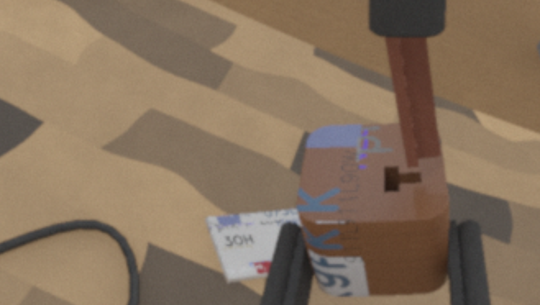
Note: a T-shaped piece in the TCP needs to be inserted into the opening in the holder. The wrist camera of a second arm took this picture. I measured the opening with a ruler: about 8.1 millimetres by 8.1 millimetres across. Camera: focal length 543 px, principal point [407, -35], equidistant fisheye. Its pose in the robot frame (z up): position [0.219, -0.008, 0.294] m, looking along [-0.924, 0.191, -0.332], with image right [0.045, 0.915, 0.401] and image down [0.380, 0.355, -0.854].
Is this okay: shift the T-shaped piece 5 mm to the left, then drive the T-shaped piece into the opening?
No. Swing the T-shaped piece's tail end 5° to the right, pivoting on its tip. Then make that move, and slide it straight in.

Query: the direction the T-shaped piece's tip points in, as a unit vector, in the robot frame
[-0.03, 0.51, -0.86]

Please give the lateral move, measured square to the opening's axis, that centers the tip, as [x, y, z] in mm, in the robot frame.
[0.3, -4.3, -2.1]

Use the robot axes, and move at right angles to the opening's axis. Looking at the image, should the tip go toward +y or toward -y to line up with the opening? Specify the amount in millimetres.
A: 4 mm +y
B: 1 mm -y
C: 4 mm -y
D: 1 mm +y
C

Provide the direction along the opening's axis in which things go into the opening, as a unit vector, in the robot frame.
[0.00, 0.44, -0.90]

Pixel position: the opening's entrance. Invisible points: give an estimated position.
[402, 178]

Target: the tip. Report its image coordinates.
[423, 154]

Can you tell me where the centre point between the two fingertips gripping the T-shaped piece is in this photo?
[405, 8]

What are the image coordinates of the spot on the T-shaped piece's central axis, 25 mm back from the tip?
[409, 58]

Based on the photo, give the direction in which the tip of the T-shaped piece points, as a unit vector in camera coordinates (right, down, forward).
[0.12, 0.90, 0.41]

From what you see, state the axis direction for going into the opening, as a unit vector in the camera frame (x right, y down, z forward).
[0.04, 0.92, 0.38]

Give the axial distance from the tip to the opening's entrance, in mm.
7 mm

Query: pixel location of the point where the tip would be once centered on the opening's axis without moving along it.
[401, 156]

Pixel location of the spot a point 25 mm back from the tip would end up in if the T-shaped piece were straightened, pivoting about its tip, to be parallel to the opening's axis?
[420, 55]

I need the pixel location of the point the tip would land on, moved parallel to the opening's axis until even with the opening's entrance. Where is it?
[424, 176]
